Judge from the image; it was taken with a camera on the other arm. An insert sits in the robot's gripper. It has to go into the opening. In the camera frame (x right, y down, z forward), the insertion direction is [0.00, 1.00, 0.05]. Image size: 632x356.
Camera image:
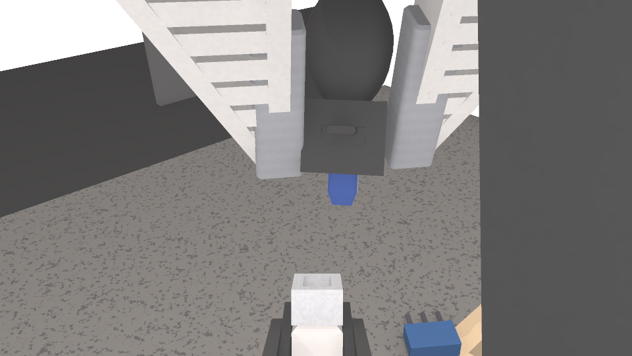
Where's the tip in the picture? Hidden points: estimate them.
(342, 203)
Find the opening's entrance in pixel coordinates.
(317, 281)
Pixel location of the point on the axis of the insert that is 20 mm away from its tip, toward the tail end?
(347, 89)
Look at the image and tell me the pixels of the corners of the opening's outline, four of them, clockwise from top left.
(303, 275), (330, 275), (331, 286), (302, 286)
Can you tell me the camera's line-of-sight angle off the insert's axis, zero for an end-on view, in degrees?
82
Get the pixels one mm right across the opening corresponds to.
5.1
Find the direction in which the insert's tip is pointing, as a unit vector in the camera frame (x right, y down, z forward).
[-0.04, 1.00, 0.08]
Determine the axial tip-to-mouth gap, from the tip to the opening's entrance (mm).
16.3
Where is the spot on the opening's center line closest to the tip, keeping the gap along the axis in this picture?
(317, 198)
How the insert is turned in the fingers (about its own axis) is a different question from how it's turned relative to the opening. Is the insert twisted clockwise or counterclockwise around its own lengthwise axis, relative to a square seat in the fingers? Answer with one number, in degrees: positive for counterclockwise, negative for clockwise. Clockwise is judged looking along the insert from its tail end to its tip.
-14
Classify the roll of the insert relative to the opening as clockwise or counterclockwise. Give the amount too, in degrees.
6 degrees clockwise
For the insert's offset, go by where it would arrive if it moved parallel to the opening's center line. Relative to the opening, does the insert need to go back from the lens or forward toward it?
Back from the lens, 8.6 mm.
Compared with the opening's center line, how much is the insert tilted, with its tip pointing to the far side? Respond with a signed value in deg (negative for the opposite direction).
2
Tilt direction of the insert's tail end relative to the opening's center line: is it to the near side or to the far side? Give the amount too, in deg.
2 degrees to the near side
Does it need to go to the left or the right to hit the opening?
left
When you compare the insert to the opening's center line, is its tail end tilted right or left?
right
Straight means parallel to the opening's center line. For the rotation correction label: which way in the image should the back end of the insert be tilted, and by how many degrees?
Left, 2°
